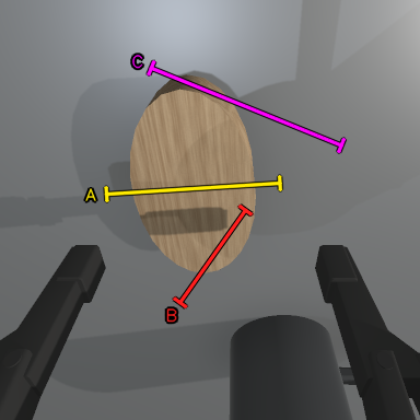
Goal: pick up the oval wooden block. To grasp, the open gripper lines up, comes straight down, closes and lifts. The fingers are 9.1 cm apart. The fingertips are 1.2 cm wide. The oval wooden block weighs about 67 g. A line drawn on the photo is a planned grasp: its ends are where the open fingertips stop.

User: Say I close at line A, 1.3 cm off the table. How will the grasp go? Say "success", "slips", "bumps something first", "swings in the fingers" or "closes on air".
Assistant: success
